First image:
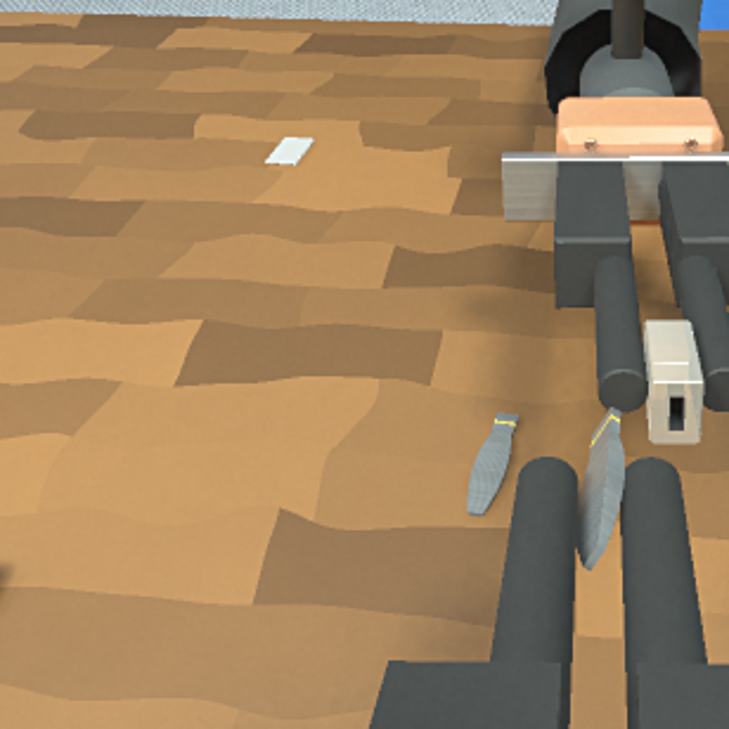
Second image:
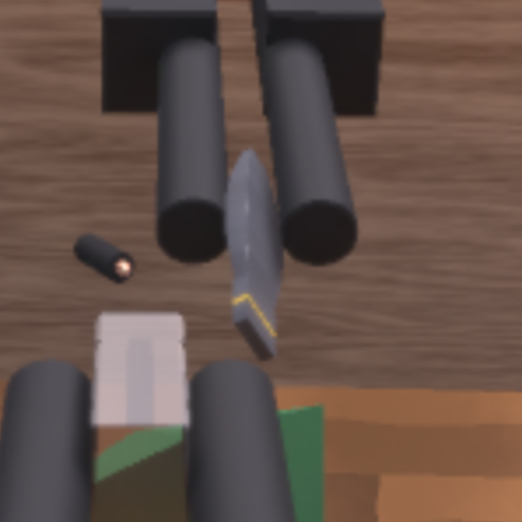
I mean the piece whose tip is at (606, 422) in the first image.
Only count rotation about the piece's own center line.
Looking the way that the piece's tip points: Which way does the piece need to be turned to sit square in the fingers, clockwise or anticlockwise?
Anticlockwise
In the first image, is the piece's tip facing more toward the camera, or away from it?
Away
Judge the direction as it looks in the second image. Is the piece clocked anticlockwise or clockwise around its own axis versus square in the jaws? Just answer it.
Anticlockwise
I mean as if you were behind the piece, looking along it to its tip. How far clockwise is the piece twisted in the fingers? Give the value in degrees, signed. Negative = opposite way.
31
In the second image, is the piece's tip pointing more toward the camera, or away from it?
Toward
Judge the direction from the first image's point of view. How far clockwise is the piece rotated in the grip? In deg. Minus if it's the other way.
31
